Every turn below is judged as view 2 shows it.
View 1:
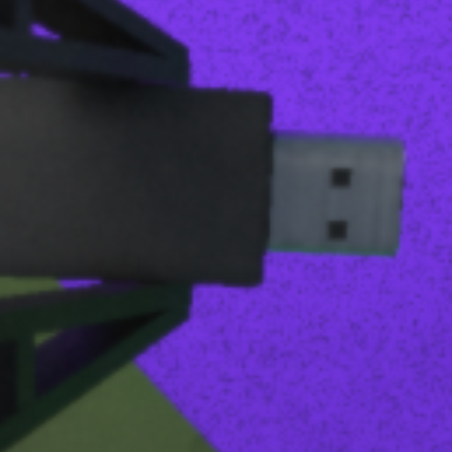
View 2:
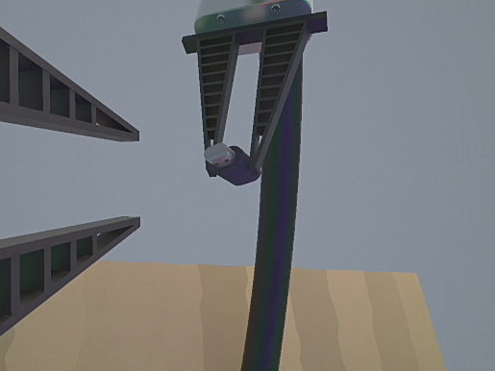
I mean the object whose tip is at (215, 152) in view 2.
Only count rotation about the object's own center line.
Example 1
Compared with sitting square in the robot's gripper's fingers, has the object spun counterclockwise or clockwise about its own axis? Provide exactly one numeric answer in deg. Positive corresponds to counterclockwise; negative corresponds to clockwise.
+16
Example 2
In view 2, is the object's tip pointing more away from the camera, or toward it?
Toward
